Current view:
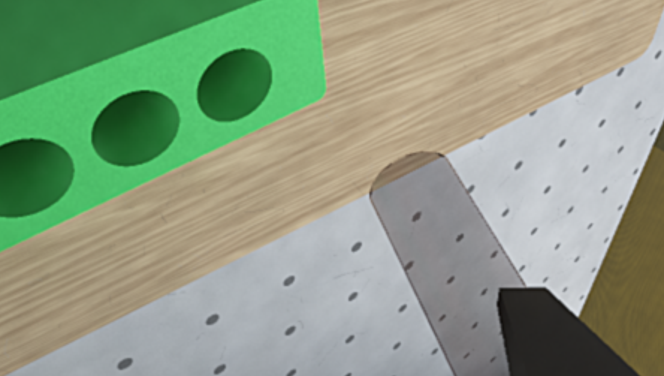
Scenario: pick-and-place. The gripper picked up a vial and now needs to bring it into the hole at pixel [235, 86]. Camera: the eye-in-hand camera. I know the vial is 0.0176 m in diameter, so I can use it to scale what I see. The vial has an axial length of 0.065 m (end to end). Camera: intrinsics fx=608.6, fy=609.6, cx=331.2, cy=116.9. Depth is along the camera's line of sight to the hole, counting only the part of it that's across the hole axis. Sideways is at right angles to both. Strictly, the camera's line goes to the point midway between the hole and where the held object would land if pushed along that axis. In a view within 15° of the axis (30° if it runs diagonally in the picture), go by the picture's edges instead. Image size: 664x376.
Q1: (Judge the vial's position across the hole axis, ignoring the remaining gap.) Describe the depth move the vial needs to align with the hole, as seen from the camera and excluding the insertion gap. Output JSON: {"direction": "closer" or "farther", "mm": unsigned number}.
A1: {"direction": "closer", "mm": 9.9}
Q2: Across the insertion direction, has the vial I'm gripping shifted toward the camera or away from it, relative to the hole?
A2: It has shifted away from the camera.
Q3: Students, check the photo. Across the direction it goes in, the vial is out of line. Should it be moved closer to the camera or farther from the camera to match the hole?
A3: Closer
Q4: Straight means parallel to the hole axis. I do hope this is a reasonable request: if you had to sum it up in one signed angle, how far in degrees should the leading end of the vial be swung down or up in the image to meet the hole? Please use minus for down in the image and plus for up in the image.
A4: -17°
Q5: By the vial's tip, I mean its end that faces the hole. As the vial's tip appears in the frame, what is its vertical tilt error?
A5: Tip tilted up
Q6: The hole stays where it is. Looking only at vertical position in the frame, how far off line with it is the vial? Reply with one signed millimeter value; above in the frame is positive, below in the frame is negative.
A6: +11.6 mm
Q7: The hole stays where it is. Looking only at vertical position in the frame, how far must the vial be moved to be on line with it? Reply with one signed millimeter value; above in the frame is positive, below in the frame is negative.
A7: -11.6 mm
